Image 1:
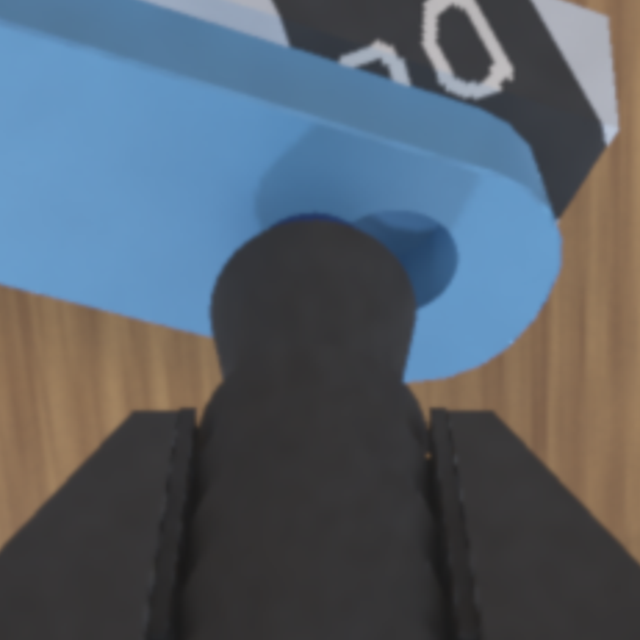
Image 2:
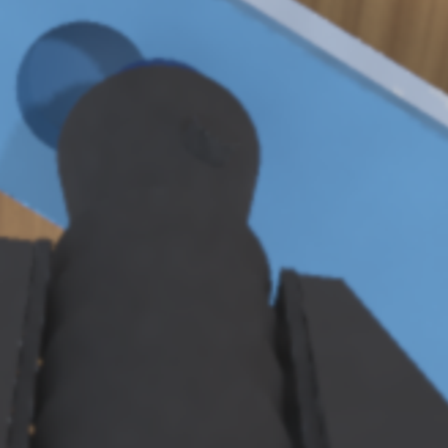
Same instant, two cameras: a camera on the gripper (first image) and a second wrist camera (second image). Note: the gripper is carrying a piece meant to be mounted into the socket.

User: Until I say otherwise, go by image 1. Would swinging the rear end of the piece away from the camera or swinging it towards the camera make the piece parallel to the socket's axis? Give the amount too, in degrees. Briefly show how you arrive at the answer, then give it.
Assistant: Tip at (313, 272)
30 mm back along its center line: (313, 475)
If it were straight, that would be at (356, 561)
The difference has a component of 79.4 px towards the camera
At about 10.25 px/mm, that's 79.4 / 10.25 = 7.7 mm
Its rear end leans asin(7.7 / 30) = 15° that way, so its tip points away from the camera
Final answer: away, 15°
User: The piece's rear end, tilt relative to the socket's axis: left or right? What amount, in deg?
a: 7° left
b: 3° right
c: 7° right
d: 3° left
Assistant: d
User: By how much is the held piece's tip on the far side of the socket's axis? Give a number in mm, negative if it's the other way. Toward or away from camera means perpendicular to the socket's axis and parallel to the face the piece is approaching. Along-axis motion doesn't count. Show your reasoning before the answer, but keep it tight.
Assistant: Tip at (313, 272), socket at (389, 265)
Gap along the axis ≈ 1.5 mm
Pushed straight in, it lands at (311, 260)
Its miss has a component of 19.0 px towards the camera
Scale that way ≈ 9.46 px/mm
Offset = 19.0 / 9.46 = 2.0 mm
Final answer: -2.0
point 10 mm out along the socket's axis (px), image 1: (406, 347)
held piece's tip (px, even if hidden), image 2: (158, 117)
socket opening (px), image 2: (84, 89)
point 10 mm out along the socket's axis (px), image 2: (69, 111)
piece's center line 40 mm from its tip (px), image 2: (158, 412)
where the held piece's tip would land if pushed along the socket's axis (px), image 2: (159, 113)
